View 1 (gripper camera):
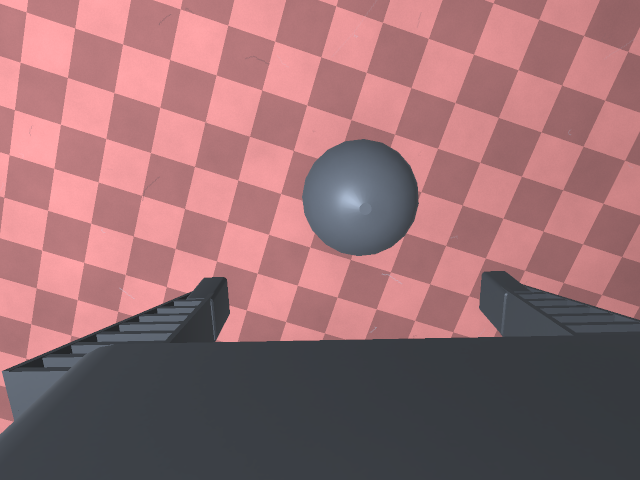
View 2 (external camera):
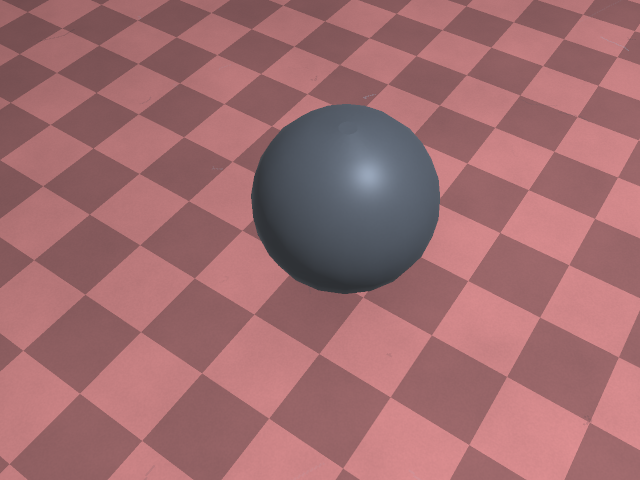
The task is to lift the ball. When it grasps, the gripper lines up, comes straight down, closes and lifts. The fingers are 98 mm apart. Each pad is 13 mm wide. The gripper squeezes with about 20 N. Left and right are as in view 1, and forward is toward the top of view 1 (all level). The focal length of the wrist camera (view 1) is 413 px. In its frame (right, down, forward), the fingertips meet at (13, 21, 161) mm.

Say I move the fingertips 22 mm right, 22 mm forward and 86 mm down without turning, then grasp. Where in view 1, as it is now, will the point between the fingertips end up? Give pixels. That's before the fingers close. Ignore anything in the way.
(382, 201)

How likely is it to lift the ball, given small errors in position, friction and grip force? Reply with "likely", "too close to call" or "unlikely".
too close to call

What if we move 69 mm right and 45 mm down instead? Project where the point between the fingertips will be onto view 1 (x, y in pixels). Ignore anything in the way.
(487, 259)

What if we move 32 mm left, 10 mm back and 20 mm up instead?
(266, 341)

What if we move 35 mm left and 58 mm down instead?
(279, 251)

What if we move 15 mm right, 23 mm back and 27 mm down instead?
(381, 317)

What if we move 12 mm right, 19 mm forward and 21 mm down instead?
(379, 234)

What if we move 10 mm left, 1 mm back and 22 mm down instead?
(327, 276)

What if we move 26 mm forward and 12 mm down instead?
(352, 220)
